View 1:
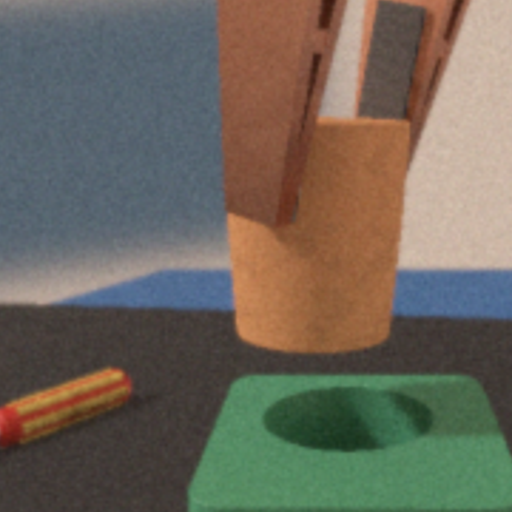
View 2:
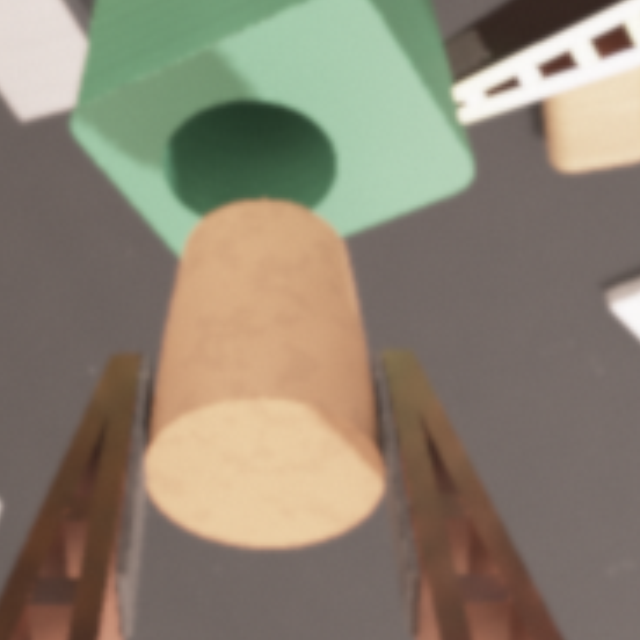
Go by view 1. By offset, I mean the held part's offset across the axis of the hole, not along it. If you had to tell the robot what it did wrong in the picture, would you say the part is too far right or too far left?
I'd say it's too far left.
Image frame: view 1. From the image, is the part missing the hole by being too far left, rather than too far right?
Yes
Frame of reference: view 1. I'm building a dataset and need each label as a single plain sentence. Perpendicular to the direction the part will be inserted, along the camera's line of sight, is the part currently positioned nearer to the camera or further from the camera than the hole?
It is positioned further from the camera.
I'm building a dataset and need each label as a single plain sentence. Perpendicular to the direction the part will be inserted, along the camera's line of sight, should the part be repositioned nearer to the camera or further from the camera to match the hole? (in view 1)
It should be repositioned nearer to the camera.
